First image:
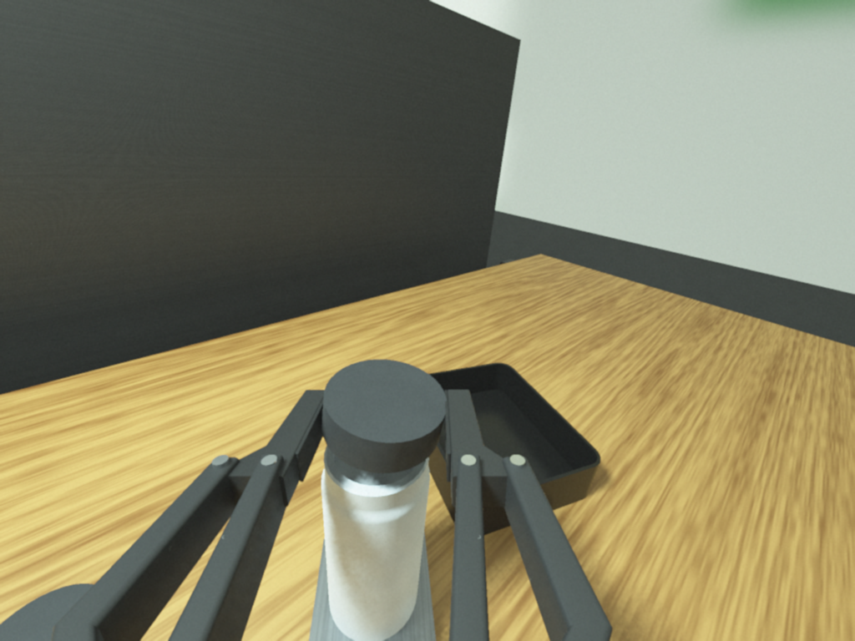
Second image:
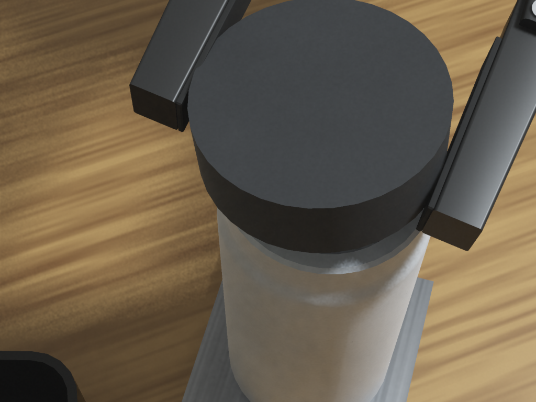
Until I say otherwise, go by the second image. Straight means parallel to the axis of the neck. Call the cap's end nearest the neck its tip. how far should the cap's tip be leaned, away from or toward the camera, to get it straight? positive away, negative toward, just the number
+3.7°
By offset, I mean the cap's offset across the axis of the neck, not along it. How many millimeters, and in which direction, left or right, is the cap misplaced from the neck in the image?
2.0 mm, left
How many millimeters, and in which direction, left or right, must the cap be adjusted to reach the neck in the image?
2.0 mm, right
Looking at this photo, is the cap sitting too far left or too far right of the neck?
It's sitting too far left.
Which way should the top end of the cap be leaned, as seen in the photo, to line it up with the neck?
Right
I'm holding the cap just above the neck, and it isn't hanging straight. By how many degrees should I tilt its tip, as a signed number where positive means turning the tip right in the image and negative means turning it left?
-4.6°
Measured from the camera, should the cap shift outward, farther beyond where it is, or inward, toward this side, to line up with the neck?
Outward
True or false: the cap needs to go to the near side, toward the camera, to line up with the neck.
False
